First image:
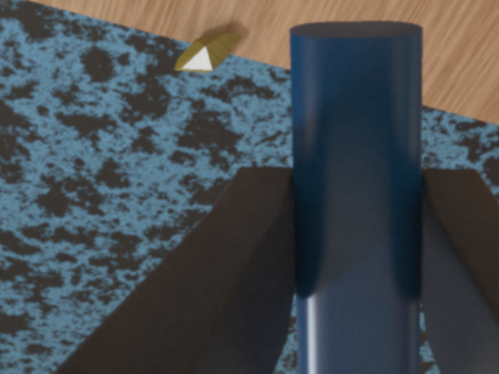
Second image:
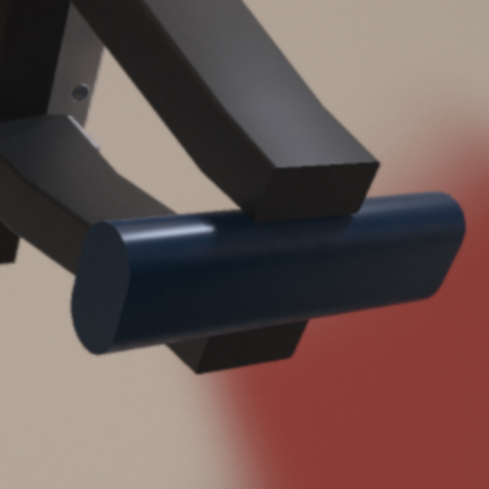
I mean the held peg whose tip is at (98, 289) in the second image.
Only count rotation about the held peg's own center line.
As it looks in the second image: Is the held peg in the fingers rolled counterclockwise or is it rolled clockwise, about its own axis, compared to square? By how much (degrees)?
Counterclockwise, 2.9°

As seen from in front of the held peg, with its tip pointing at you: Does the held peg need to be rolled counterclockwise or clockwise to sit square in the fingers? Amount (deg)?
Clockwise, 2.9°

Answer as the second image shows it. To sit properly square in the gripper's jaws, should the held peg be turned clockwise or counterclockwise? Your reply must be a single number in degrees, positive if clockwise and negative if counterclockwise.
2.9

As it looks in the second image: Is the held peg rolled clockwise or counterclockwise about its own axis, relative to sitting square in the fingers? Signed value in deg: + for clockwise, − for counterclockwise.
-2.9
